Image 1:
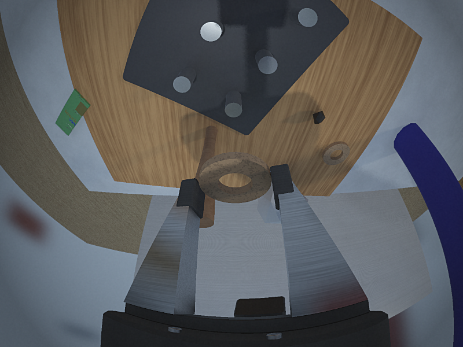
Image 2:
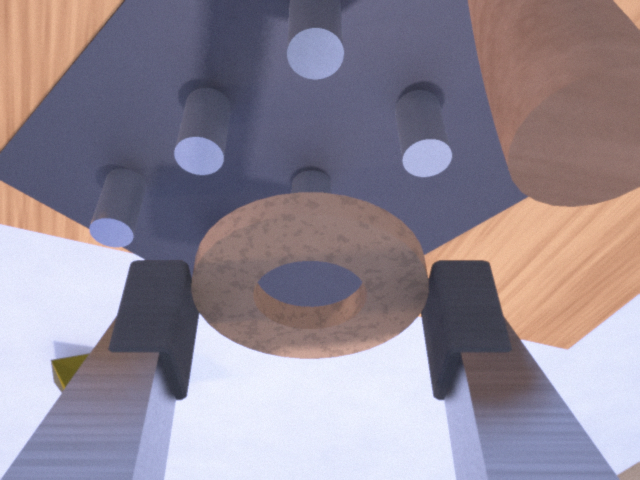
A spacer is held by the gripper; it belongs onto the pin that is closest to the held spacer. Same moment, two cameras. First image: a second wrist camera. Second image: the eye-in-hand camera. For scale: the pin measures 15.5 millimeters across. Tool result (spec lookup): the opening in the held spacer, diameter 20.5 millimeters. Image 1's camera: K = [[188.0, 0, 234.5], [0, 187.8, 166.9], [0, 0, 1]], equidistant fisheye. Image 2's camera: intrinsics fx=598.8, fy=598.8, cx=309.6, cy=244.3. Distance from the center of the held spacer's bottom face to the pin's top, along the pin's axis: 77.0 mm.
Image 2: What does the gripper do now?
It's lined up and straight, so slide it straight on.
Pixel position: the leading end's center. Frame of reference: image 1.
[235, 177]
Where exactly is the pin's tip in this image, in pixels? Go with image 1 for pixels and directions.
[233, 110]
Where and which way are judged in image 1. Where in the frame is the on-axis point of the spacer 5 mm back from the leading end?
[235, 184]
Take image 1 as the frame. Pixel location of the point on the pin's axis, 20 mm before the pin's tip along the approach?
[233, 122]
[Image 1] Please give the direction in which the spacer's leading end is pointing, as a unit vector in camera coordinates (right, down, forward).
[0.00, -0.75, 0.67]
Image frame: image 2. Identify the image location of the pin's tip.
[315, 54]
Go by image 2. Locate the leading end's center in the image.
[310, 274]
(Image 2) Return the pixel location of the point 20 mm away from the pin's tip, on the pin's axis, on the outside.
[315, 97]
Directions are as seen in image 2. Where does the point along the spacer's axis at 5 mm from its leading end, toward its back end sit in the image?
[310, 296]
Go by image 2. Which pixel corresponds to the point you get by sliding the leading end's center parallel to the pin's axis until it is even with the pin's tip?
[310, 53]
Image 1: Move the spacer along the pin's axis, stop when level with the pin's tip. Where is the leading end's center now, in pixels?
[235, 110]
